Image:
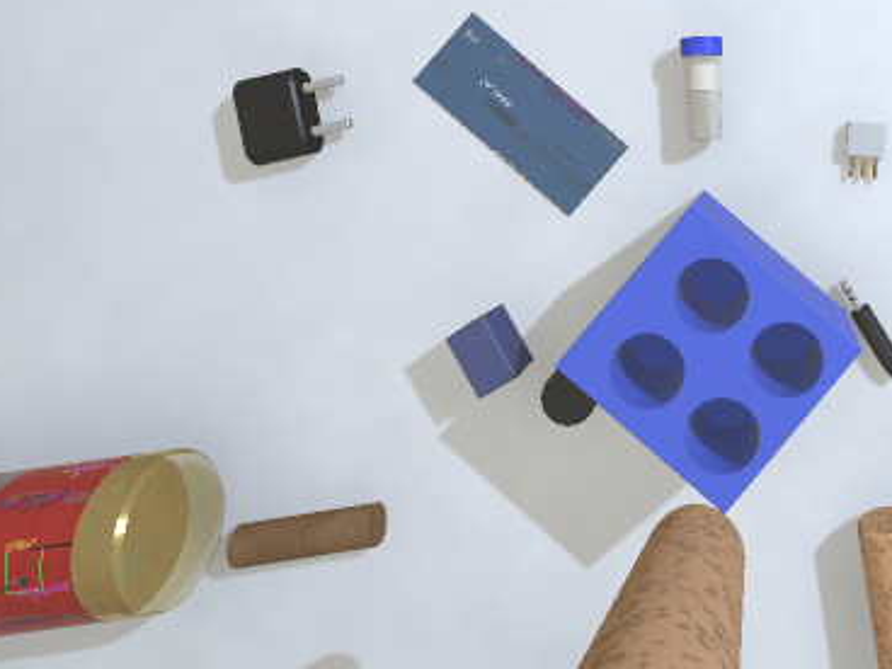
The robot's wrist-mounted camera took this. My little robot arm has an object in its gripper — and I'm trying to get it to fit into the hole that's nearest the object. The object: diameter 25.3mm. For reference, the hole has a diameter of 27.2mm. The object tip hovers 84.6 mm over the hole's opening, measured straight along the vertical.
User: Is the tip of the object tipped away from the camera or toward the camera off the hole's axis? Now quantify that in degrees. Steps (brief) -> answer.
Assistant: If it were straight, the object would be seen about 29° from end-on
It's seen about 13° from end-on
Its back end leans 29 - 13 = 16° toward the camera, so its tip points away from the camera
Answer: away, 16°
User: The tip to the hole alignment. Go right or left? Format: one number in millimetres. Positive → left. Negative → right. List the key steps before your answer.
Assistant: Tip at [695, 558], hole at [722, 436]
Gap along the axis ≈ 84.6 mm
Pushed straight in, it lands at [715, 427]
Its miss has a component of 7.9 px left
Scale that way ≈ 2.79 px/mm
Offset = 7.9 / 2.79 = 2.8 mm
Answer: -2.8
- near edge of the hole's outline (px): [727, 398]
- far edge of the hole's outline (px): [716, 474]
